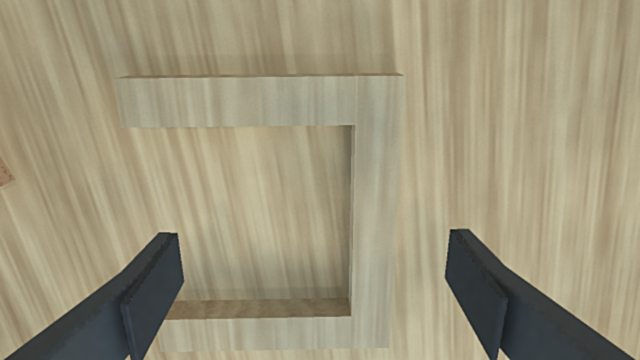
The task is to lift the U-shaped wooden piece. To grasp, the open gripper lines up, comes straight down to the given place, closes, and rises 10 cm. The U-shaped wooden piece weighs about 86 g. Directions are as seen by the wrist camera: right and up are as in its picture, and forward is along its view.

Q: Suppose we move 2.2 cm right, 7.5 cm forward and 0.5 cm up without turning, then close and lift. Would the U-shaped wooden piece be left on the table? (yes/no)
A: no

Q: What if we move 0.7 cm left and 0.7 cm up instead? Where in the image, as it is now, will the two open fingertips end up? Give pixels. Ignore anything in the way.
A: (161, 238) and (426, 234)

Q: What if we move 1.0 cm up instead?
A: (181, 227) and (446, 224)

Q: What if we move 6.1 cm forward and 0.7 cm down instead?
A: (223, 247) and (408, 245)
